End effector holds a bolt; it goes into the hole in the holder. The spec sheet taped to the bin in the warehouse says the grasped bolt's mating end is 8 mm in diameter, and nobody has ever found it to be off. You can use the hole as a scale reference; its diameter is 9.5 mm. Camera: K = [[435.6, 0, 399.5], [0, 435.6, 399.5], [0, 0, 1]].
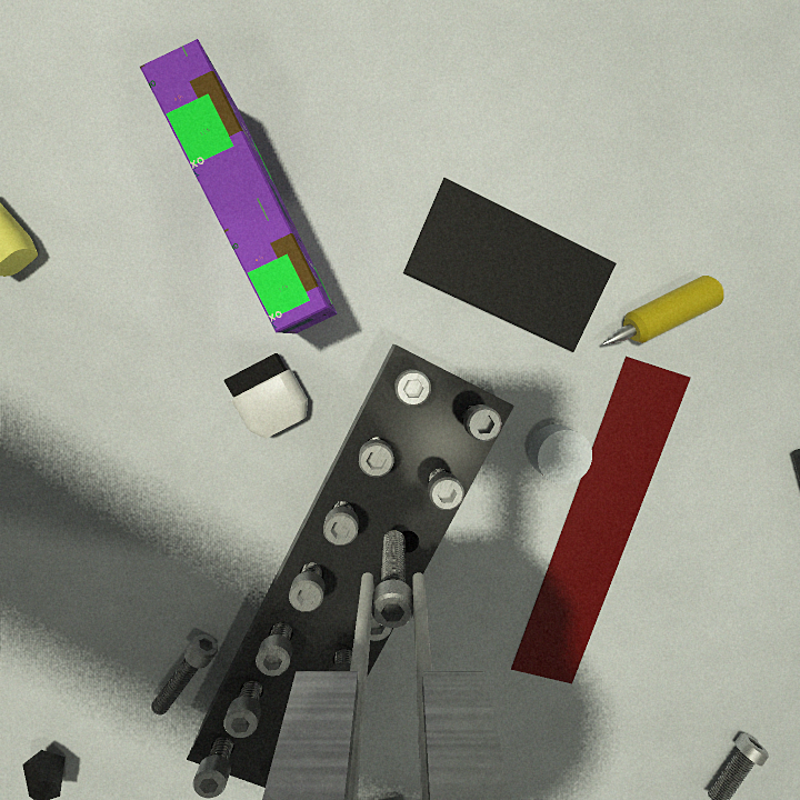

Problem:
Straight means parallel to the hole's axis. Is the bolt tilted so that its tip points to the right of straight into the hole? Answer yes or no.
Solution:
yes

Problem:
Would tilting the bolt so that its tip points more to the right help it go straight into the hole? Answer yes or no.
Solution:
no

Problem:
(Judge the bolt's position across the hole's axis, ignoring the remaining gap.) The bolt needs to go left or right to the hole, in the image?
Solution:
Right

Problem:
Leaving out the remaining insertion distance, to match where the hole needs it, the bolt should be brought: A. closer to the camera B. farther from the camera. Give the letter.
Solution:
B

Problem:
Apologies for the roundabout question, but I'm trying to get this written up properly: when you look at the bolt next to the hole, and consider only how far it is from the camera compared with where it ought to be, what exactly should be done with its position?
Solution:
Move it farther from the camera

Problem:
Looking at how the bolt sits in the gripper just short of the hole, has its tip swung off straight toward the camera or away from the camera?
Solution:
Its tip has swung 7° toward the camera.
